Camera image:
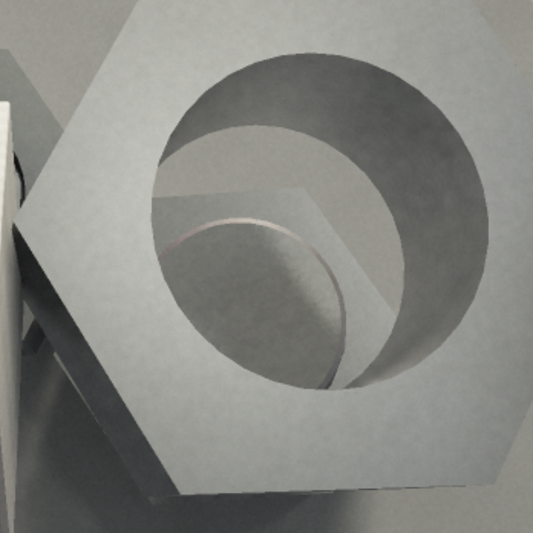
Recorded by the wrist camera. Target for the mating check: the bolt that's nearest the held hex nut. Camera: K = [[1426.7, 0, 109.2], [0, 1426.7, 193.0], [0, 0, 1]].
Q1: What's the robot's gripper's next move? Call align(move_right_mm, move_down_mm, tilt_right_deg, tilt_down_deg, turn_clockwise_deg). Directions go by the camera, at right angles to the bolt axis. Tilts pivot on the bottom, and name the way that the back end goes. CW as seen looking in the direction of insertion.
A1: align(0.1, 1.0, -8, 1, 0)

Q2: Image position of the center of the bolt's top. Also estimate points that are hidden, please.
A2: (241, 320)

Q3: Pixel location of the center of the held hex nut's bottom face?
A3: (263, 264)

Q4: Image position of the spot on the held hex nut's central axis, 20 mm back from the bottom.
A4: (320, 218)

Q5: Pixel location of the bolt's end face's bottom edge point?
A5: (243, 421)

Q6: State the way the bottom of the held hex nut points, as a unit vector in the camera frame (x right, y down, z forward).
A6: [-0.10, 0.22, 0.97]

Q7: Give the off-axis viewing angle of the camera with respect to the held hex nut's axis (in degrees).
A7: 15°

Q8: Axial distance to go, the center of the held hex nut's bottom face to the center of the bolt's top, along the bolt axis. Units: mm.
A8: Unclear when looking along the axis: probably 20 to 36 mm. A side view would settle it.

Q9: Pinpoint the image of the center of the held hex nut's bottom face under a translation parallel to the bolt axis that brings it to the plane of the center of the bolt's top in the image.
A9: (240, 311)

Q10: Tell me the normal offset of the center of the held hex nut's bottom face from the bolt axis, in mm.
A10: 1.0 mm
